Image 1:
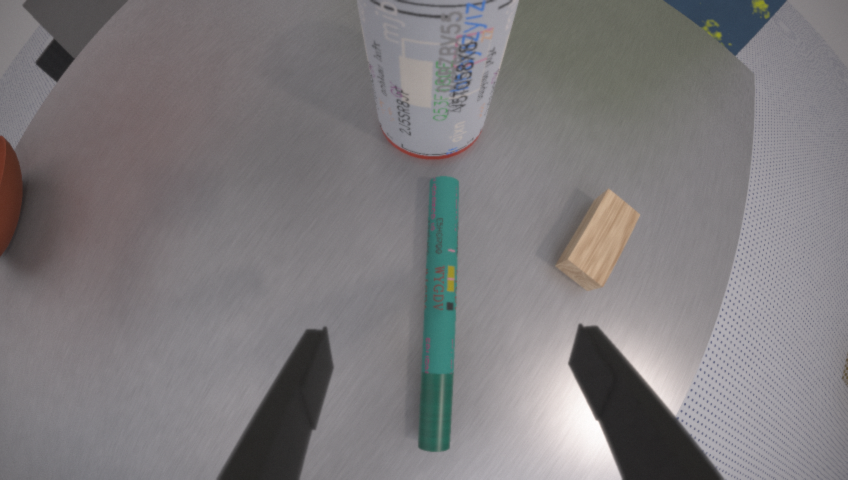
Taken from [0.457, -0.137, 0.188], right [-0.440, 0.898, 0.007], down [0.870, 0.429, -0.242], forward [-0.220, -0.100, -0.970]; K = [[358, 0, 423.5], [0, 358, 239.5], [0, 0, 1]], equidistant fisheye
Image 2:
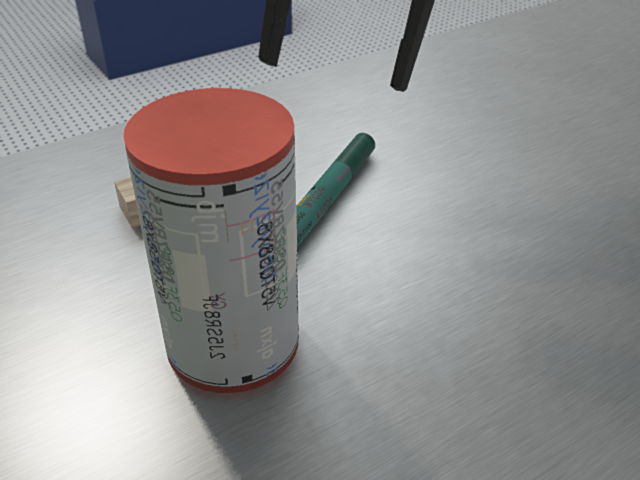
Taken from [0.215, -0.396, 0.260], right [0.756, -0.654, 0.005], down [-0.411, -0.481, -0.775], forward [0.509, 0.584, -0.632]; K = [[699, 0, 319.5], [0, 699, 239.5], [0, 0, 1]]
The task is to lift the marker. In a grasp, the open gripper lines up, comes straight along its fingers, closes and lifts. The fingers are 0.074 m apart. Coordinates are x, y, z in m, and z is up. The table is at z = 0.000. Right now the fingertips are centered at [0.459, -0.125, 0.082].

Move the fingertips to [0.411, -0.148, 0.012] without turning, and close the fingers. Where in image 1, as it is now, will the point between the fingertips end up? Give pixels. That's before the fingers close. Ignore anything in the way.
[442, 235]

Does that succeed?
Yes.
